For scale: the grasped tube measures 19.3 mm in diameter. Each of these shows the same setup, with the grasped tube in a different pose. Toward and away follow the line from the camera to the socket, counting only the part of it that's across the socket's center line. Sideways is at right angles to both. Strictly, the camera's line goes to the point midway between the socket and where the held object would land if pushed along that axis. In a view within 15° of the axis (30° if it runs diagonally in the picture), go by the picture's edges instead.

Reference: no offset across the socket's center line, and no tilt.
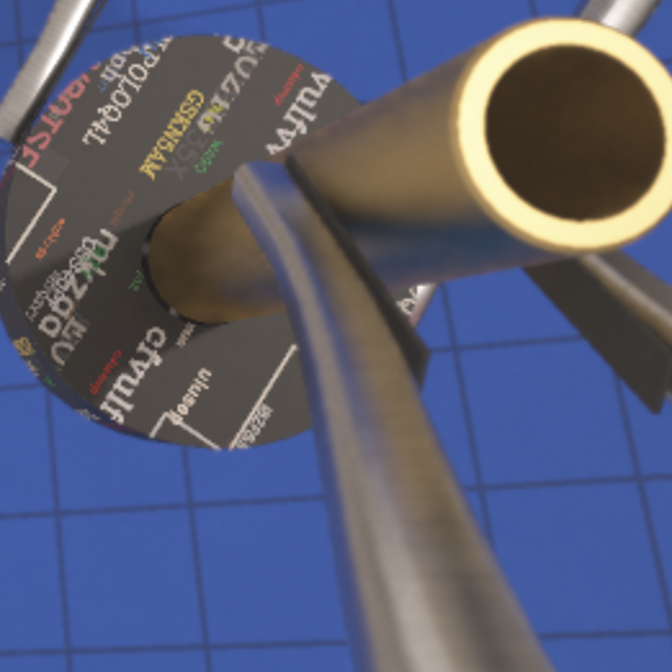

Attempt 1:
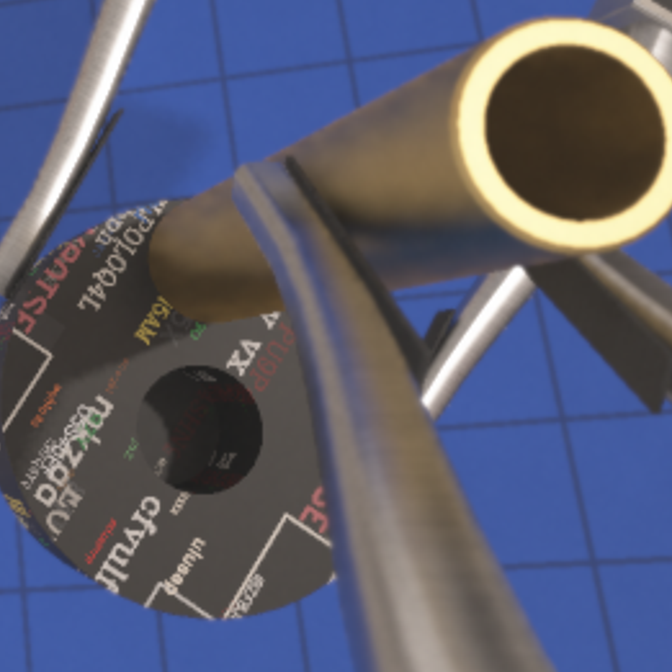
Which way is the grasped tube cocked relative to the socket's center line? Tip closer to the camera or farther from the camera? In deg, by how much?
2.3 degrees farther

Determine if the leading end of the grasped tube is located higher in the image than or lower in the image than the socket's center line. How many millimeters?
25.5 mm higher

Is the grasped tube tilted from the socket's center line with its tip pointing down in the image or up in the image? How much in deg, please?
0.5 degrees down

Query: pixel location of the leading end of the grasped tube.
(211, 259)

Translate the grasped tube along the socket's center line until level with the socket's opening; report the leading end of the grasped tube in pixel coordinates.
(194, 264)

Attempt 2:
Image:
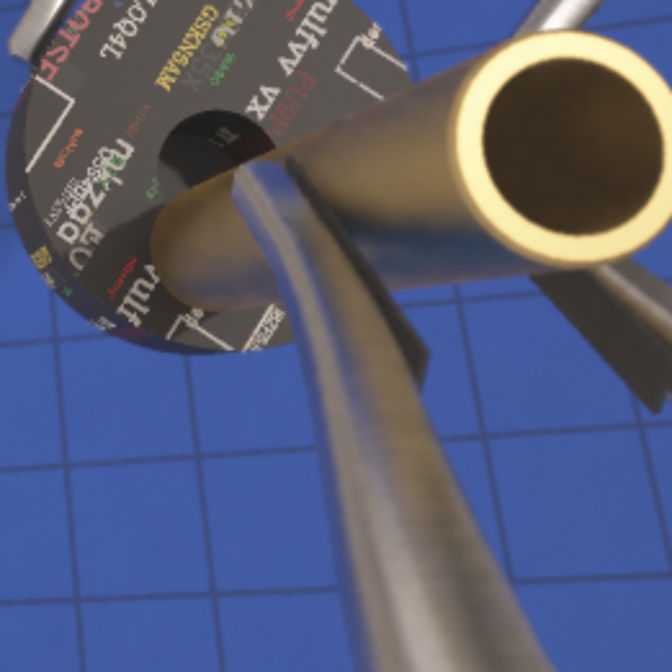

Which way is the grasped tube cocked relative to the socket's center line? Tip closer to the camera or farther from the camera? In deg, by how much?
0.9 degrees farther

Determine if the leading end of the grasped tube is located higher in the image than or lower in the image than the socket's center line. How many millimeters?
10.3 mm lower

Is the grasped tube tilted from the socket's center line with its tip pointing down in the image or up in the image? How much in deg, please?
1.3 degrees up

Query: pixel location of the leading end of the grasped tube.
(213, 248)

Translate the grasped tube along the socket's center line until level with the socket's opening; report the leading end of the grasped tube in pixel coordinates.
(201, 252)

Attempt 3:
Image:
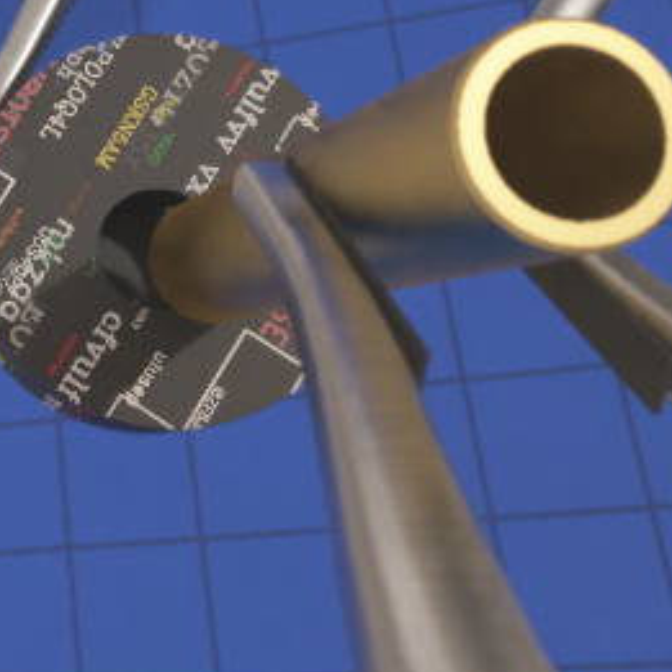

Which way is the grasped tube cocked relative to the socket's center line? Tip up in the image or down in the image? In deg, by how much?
3.2 degrees up

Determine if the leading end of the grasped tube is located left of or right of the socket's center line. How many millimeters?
5.6 mm right

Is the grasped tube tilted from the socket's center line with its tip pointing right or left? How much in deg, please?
2.1 degrees left

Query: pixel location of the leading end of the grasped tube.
(211, 259)

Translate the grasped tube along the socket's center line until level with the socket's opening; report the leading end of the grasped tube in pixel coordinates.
(196, 270)

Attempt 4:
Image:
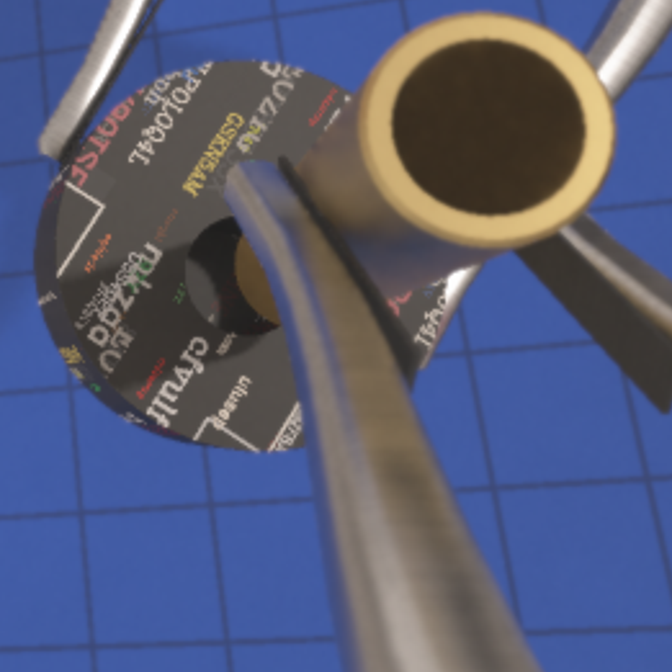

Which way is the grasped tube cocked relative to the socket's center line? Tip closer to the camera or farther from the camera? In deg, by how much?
10.2 degrees farther

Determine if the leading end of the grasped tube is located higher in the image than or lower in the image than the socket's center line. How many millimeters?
1.0 mm lower

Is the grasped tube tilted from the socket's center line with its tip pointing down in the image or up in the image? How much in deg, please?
3.7 degrees down

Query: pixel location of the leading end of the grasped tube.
(300, 265)

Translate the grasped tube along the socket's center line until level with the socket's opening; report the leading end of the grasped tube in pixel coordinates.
(264, 275)

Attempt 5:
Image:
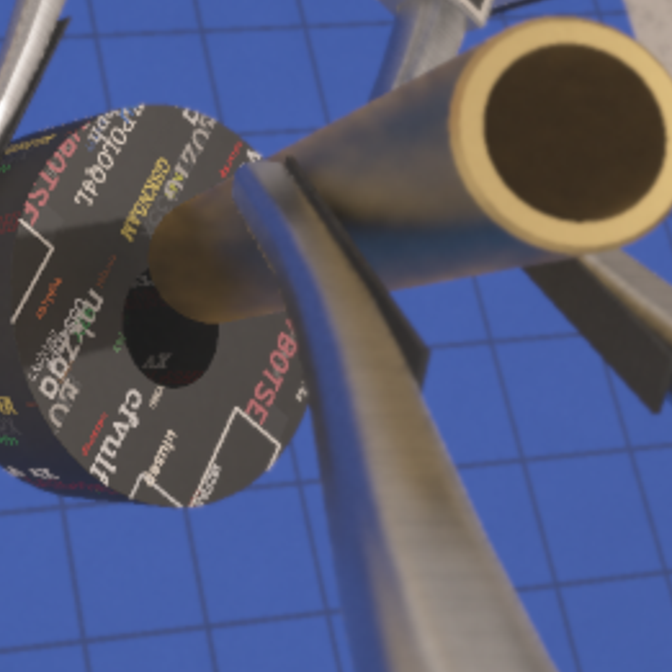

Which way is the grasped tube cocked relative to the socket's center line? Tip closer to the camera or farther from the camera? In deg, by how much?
27.3 degrees farther

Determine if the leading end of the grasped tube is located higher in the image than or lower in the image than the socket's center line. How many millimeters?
9.6 mm higher

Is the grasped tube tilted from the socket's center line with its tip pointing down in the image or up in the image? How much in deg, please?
2.8 degrees down

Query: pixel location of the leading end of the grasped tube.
(211, 259)

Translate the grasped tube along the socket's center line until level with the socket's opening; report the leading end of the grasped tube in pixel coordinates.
(157, 266)

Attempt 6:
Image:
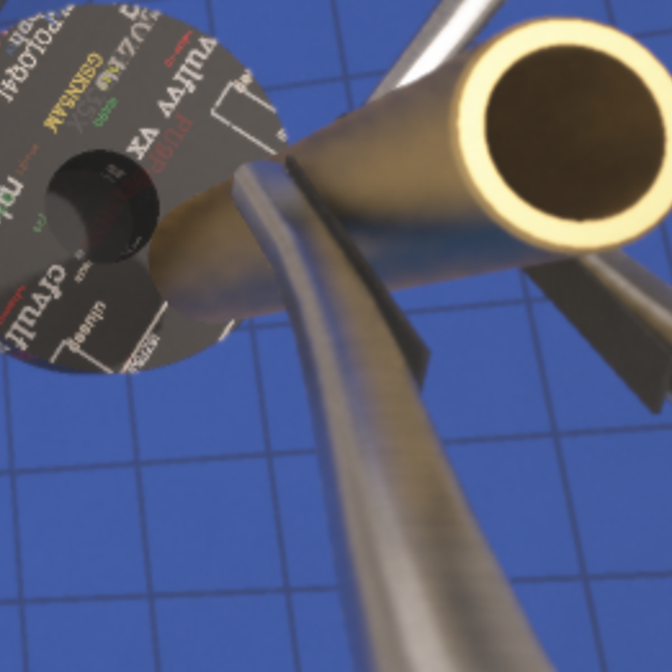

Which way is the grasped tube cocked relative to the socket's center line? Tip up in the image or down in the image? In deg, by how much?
0.0 degrees

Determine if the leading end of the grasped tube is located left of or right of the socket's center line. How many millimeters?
11.1 mm right

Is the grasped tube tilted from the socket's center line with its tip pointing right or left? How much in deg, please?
0.0 degrees

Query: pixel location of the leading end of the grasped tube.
(211, 259)

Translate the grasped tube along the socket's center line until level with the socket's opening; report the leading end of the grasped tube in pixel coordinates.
(169, 274)

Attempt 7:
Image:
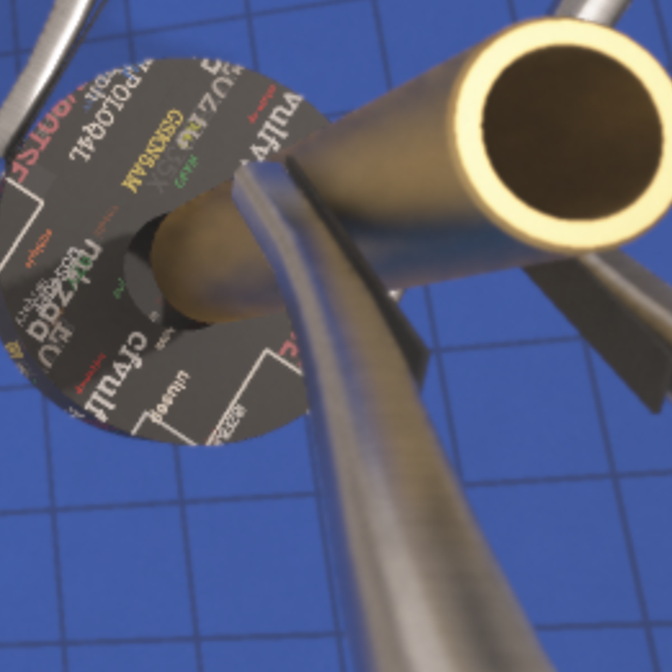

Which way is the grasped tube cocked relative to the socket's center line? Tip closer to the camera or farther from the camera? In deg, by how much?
0.2 degrees farther

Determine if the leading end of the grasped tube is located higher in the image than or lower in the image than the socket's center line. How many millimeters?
0.0 mm

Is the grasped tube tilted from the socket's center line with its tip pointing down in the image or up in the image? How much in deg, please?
0.1 degrees down

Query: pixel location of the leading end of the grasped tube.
(214, 260)

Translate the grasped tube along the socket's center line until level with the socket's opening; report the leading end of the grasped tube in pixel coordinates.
(184, 270)
